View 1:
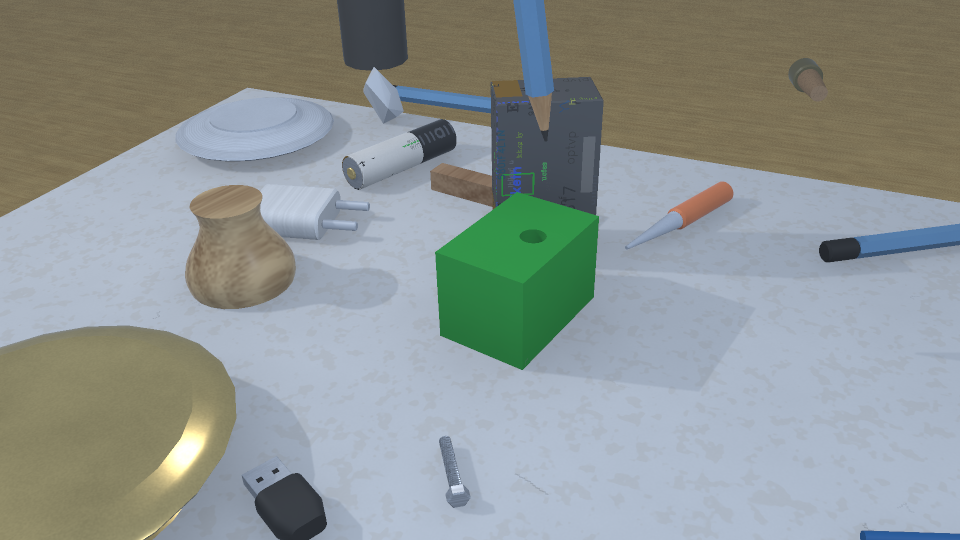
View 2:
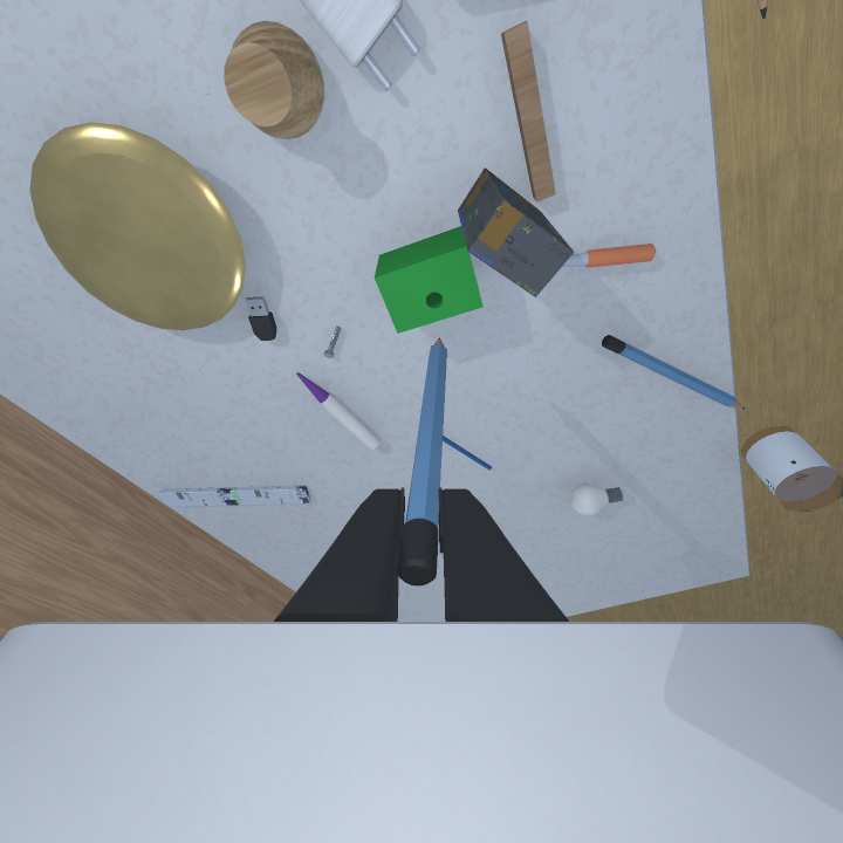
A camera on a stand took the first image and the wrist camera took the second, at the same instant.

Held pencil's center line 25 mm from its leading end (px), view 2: (437, 358)
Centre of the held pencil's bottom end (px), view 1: (545, 141)
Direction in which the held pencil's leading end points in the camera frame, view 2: [0.07, -0.54, 0.84]
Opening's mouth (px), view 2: (434, 300)
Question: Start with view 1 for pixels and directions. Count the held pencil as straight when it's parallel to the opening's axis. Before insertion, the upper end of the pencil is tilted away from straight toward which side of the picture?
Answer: Left
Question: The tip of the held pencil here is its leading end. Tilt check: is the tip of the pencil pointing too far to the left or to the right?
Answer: right
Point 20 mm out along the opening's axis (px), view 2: (435, 315)
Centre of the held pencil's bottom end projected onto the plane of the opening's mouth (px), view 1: (543, 238)
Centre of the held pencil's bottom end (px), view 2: (439, 338)
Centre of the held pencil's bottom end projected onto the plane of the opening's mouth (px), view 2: (437, 306)
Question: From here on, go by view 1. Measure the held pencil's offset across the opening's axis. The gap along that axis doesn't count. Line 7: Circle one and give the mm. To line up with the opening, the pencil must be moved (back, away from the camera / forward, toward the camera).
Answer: Back, away from the camera, 1.7 mm
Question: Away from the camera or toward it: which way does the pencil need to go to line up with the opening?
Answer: away
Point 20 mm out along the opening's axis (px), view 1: (533, 188)
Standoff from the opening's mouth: 38.9 mm
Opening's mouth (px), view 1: (533, 236)
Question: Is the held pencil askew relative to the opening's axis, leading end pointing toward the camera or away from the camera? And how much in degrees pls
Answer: 3 deg toward
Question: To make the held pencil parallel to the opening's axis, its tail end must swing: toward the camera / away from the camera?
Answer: Toward
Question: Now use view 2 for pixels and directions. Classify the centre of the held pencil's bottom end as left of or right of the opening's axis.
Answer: Right
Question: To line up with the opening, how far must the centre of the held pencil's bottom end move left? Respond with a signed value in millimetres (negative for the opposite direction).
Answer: 1.5
